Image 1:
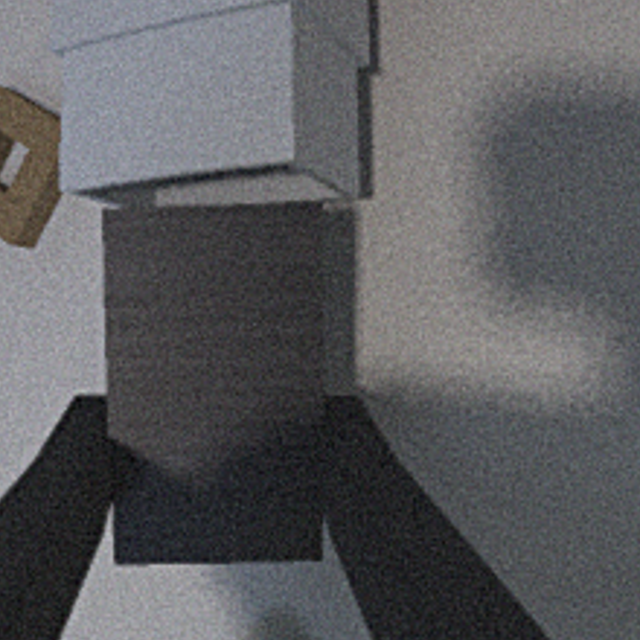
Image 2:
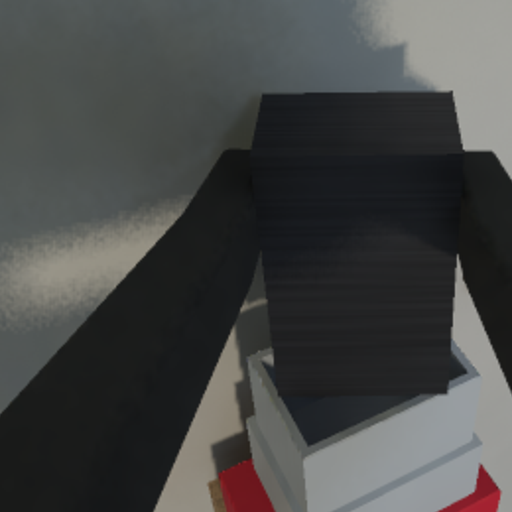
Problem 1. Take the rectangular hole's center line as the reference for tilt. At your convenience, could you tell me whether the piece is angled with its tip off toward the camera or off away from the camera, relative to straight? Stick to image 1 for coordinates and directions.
Toward
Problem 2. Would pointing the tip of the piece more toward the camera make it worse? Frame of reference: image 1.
Yes
